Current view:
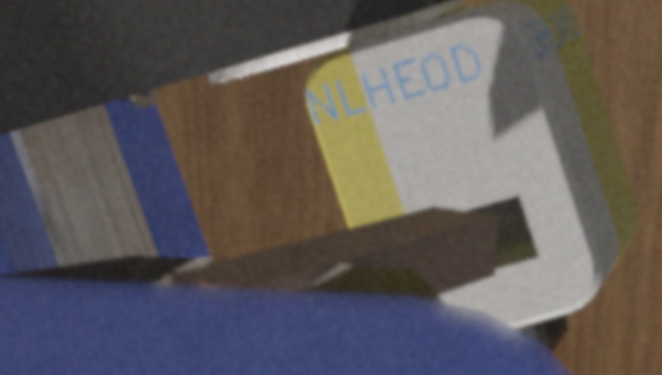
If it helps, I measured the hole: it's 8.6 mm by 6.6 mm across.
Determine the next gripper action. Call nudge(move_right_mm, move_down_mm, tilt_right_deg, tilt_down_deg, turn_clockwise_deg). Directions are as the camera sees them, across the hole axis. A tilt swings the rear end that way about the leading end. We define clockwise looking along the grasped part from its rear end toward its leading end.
nudge(0.1, 1.8, 21, 6, -18)
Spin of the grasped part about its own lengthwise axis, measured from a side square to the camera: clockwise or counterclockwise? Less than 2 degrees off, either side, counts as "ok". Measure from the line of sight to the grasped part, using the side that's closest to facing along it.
clockwise
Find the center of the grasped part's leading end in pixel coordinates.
(466, 239)
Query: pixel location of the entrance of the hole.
(488, 237)
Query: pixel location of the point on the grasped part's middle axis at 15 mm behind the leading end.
(337, 279)
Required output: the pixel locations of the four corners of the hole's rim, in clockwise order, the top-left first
(436, 218), (519, 194), (539, 257), (457, 280)
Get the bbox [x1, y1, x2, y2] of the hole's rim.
[436, 194, 539, 280]
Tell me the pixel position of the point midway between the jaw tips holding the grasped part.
(278, 303)
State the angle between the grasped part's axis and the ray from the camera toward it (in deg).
42.7 degrees
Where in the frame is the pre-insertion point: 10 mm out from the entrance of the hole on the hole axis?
(448, 275)
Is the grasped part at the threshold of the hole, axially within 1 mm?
no
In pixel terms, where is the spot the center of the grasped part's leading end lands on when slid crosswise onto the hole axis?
(467, 258)
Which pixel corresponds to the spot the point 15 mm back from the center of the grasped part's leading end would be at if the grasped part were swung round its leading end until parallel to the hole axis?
(396, 303)
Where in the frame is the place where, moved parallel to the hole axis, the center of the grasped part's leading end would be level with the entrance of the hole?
(486, 220)
